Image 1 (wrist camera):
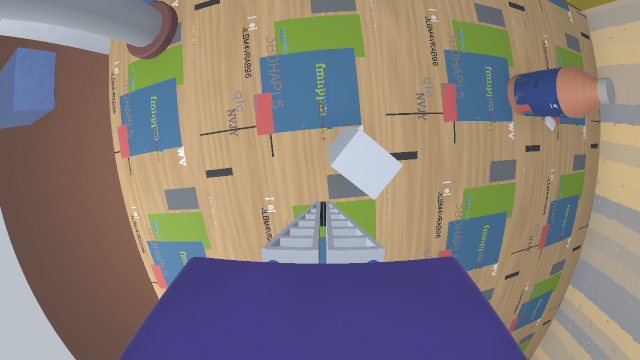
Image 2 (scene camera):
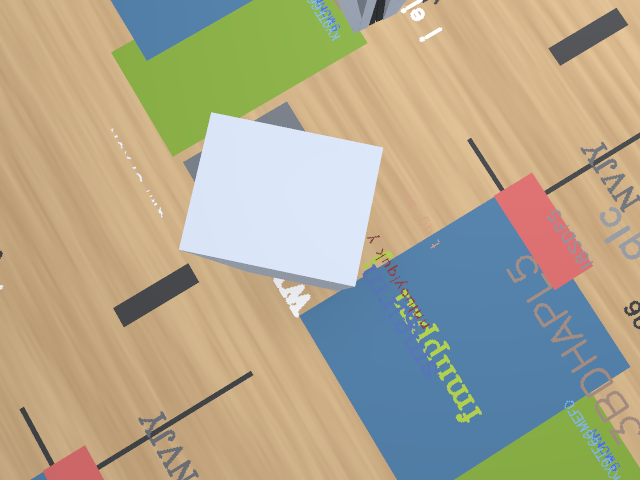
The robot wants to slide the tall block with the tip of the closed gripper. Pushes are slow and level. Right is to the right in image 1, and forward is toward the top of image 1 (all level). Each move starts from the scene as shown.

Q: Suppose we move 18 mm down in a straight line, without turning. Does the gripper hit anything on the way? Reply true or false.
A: false

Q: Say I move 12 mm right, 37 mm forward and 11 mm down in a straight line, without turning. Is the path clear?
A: Yes

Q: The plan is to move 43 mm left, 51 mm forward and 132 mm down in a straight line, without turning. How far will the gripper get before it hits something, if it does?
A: About 109 mm

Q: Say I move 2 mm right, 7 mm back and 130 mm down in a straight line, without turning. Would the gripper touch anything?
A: Yes.
